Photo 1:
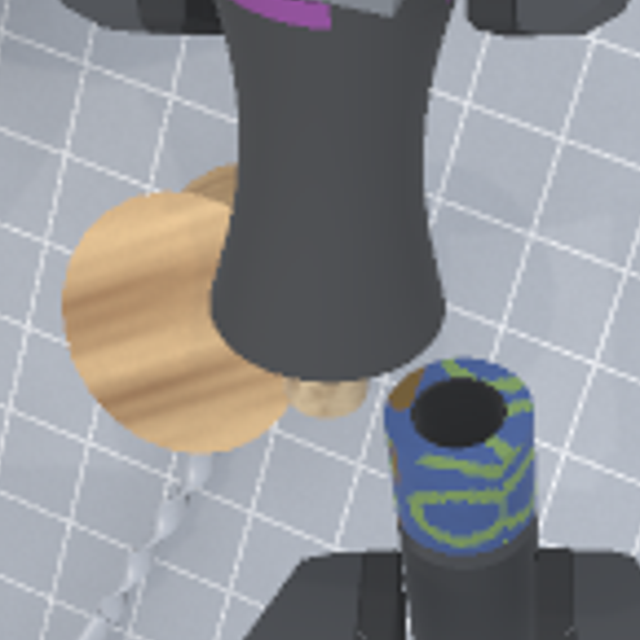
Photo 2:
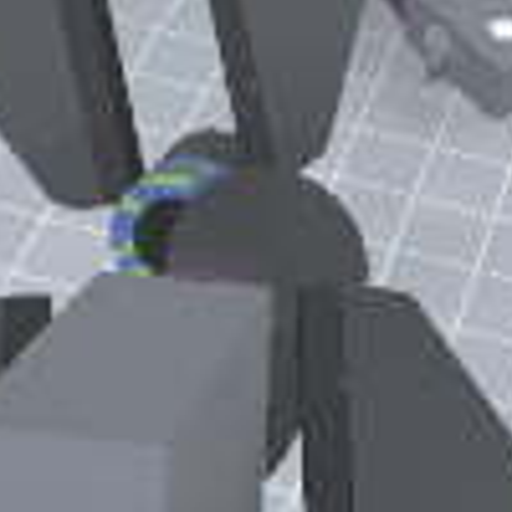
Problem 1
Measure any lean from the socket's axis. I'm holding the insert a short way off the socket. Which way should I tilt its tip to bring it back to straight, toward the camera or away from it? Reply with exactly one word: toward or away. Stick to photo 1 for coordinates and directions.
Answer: away
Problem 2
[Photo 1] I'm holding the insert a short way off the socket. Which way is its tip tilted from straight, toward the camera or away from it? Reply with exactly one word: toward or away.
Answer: toward
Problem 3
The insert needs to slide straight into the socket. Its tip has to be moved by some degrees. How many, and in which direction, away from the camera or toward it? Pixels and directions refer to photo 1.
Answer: 3 degrees, away from the camera.
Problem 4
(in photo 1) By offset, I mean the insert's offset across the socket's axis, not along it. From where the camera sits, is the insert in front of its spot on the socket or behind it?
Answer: behind
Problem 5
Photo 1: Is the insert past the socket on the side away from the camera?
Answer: Yes
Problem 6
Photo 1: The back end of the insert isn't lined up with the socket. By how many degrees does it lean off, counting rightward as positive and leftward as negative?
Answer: +7°
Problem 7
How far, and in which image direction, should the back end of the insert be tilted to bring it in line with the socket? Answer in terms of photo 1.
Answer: 7° to the left
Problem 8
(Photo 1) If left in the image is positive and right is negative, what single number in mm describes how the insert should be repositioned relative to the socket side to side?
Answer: -7.6 mm
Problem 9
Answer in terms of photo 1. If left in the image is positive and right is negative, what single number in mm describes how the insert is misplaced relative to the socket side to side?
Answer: +7.6 mm
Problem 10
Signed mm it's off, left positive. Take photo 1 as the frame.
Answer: 7.6 mm
